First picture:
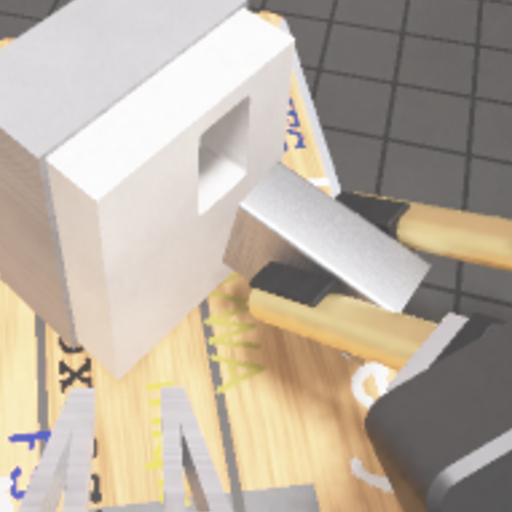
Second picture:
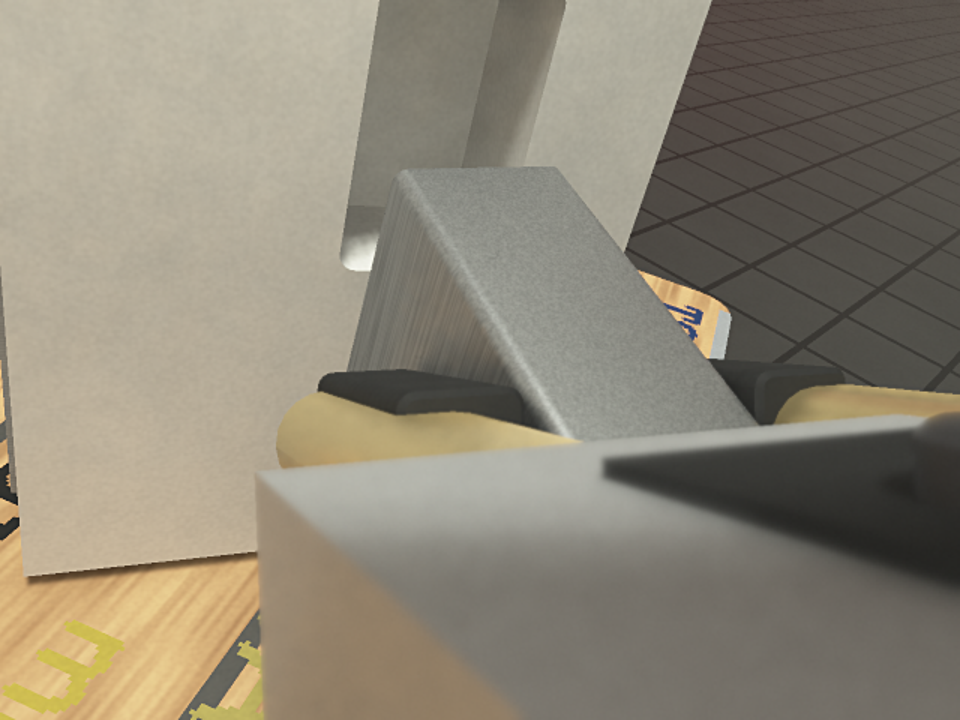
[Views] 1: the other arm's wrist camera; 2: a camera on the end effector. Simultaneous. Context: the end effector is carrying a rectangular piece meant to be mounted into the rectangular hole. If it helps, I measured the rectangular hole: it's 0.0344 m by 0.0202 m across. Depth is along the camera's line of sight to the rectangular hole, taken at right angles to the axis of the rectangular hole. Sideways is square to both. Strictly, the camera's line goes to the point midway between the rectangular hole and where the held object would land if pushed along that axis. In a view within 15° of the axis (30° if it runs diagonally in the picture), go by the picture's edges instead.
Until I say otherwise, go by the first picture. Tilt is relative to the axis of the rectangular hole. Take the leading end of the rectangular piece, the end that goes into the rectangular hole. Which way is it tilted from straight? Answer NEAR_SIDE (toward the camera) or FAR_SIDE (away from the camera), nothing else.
NEAR_SIDE

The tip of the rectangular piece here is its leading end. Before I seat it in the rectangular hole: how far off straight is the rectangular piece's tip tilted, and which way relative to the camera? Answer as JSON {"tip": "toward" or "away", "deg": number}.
{"tip": "toward", "deg": 11}

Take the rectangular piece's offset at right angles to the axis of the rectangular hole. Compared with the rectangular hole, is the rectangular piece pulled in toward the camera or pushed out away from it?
Pushed out

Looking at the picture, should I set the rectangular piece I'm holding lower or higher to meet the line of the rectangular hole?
higher

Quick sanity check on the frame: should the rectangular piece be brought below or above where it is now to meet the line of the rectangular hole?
Above
